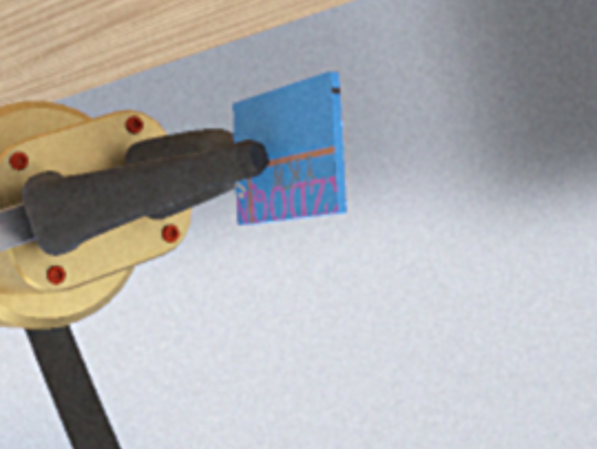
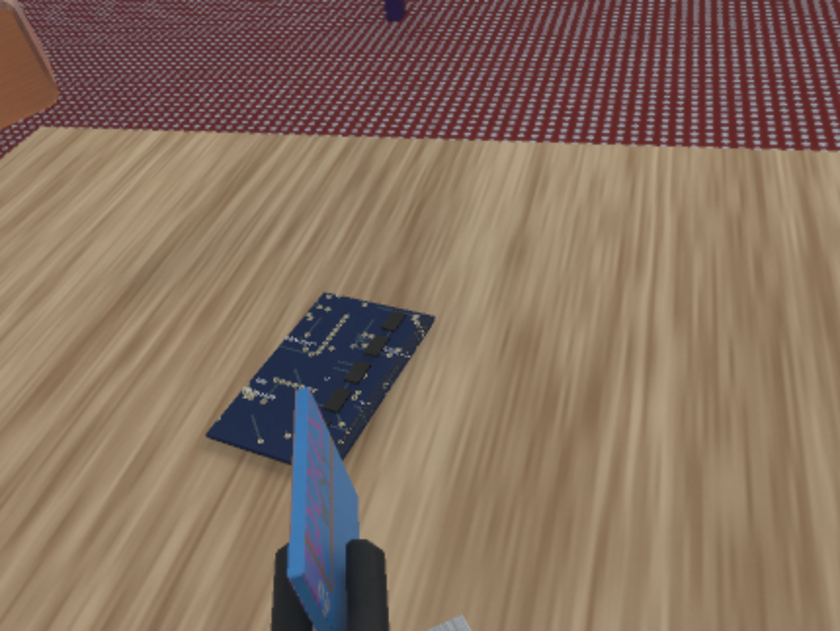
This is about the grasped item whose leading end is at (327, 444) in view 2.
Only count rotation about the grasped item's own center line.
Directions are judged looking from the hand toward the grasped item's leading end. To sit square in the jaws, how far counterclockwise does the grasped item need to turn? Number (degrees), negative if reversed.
-18
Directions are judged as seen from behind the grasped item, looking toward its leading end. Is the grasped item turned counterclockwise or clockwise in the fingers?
Counterclockwise
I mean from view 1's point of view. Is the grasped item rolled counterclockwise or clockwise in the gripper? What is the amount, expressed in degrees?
Clockwise, 18 deg
